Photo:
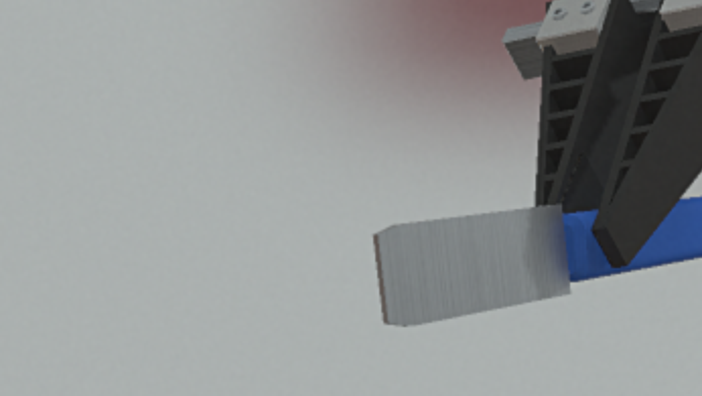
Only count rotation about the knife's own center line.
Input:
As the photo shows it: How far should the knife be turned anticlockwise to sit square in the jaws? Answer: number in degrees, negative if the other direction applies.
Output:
+4.4

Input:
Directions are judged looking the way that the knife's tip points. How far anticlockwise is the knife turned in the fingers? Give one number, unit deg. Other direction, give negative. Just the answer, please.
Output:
+4.4
